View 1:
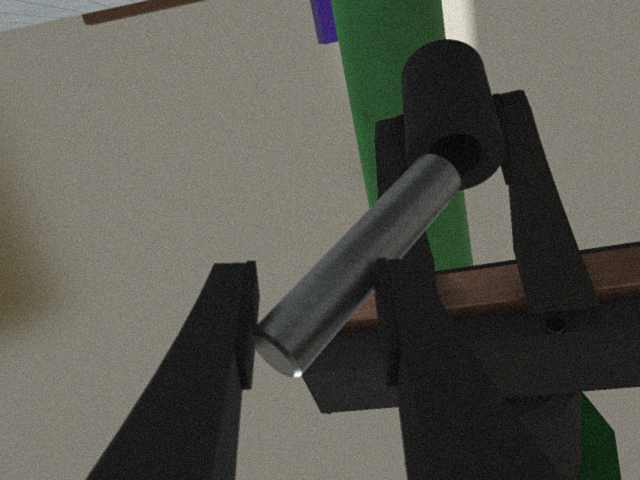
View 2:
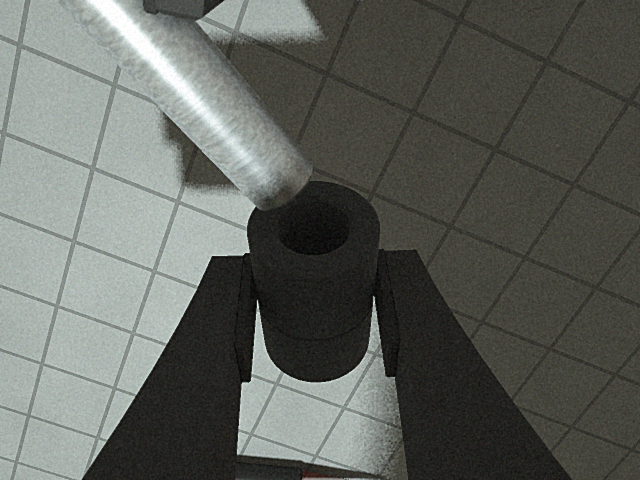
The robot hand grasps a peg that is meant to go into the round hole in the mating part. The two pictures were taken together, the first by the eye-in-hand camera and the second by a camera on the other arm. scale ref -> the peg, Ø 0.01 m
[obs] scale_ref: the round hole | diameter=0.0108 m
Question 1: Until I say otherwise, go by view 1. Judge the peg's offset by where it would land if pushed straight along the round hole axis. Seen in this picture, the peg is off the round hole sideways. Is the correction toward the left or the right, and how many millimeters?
Toward the right, 4 mm
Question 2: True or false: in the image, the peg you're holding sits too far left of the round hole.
True
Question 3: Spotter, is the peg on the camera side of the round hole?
Yes
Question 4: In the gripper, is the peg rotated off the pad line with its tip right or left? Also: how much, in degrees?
39 degrees right
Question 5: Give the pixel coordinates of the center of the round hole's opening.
[455, 157]
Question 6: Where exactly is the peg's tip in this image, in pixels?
[439, 174]
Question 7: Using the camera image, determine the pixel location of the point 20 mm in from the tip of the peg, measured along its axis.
[380, 238]
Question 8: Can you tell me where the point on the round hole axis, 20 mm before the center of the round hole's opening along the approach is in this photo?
[467, 230]
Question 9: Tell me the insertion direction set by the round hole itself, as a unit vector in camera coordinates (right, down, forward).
[0.06, -0.74, 0.67]
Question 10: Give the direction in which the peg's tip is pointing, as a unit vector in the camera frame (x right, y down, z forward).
[0.62, -0.62, 0.49]
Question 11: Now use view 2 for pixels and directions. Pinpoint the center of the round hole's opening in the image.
[313, 223]
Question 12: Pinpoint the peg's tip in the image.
[286, 186]
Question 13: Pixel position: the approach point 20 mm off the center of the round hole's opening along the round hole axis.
[309, 106]
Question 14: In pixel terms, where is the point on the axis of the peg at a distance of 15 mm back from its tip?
[213, 104]
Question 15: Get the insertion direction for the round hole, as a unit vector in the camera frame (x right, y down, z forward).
[0.01, 0.67, 0.74]
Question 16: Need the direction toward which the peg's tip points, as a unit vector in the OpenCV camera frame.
[0.57, 0.62, 0.54]
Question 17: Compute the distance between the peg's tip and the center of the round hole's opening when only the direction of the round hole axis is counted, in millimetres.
6
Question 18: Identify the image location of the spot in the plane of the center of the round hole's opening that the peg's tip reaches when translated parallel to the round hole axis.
[289, 216]
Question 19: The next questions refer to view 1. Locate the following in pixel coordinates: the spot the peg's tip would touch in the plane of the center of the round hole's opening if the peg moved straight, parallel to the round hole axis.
[436, 154]
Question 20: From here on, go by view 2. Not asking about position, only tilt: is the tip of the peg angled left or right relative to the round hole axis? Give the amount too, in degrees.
34 degrees right
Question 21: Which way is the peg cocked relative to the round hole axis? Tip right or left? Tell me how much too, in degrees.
34 degrees right
